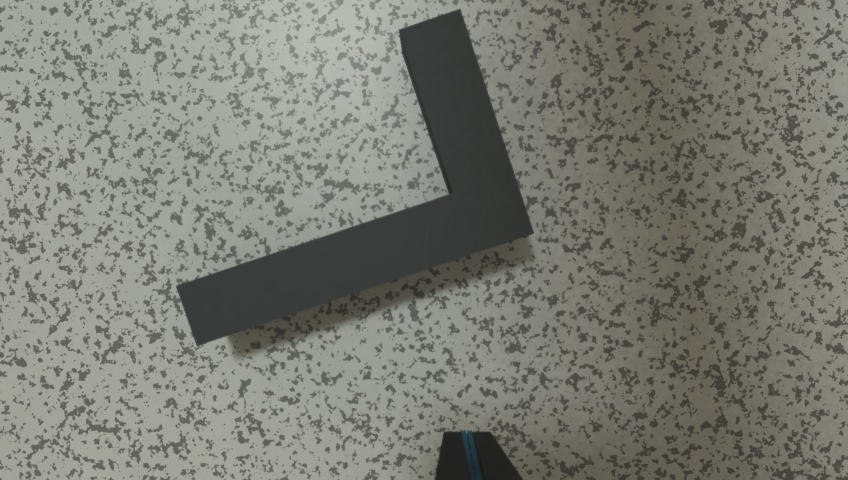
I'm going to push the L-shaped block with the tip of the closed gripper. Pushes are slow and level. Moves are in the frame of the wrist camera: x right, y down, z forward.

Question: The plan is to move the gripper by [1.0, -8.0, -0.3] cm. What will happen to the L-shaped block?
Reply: It slides, and turns counterclockwise by about 30° (seen from above).

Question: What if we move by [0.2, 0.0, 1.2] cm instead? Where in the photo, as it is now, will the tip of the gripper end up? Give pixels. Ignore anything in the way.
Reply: [471, 435]
